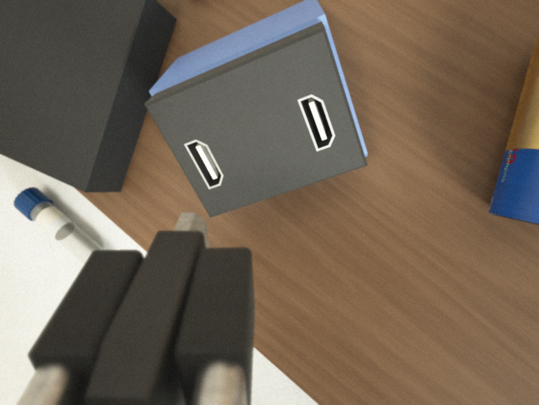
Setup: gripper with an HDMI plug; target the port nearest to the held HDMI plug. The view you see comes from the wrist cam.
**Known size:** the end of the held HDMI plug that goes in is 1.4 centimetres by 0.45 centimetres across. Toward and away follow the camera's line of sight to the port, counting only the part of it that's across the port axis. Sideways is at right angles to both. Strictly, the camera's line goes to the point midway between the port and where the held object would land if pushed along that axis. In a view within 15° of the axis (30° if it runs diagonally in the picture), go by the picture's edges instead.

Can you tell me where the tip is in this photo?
(198,241)
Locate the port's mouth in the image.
(206,164)
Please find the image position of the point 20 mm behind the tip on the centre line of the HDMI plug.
(171,320)
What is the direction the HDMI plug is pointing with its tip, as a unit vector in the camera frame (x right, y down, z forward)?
[0.05, -0.52, 0.85]
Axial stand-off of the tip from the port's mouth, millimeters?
40.1 mm
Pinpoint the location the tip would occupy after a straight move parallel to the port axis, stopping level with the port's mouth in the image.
(226,156)
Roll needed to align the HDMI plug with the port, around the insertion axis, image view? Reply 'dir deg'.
ccw 21
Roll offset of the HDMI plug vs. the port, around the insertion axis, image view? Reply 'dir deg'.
cw 21
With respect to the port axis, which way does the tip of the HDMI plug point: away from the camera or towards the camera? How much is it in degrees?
0°
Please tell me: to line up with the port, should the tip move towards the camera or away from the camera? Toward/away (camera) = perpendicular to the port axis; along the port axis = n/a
away
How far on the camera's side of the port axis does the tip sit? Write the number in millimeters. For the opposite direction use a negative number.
4.7
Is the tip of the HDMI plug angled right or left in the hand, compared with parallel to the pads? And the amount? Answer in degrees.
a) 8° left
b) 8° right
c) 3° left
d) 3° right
d
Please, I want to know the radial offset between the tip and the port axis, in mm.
6.5 mm
